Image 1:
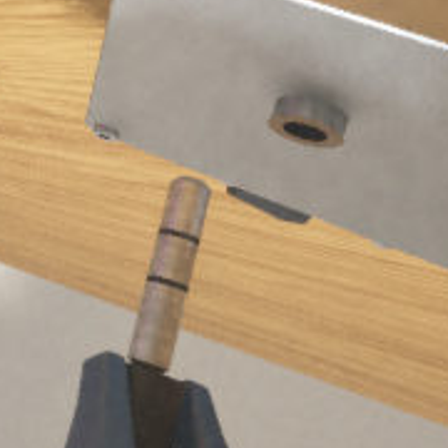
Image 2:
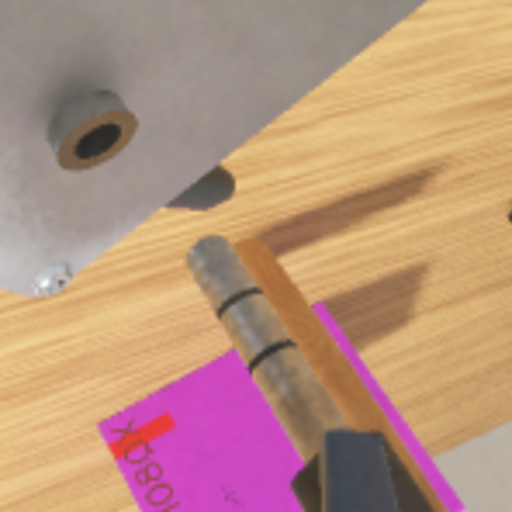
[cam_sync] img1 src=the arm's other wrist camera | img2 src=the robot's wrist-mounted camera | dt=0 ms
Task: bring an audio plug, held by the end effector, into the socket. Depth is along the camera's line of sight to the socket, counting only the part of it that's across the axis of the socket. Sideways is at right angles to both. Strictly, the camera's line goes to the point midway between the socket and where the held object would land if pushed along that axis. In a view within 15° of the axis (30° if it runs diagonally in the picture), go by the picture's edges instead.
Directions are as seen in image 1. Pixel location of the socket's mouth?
[304, 131]
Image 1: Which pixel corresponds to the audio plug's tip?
[192, 181]
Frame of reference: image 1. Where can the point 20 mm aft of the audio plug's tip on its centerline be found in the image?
[162, 303]
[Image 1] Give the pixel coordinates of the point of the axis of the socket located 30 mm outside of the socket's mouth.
[244, 309]
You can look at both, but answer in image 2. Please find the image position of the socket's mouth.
[97, 141]
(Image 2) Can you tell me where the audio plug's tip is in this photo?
[203, 246]
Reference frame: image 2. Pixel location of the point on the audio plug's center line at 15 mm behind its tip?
[265, 345]
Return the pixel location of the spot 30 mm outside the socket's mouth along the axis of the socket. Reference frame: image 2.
[225, 347]
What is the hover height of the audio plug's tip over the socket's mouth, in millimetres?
14
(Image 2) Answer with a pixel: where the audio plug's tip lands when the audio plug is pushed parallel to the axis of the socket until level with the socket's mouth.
[149, 162]
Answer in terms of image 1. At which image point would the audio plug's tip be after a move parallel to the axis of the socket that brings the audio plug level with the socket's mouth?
[220, 103]
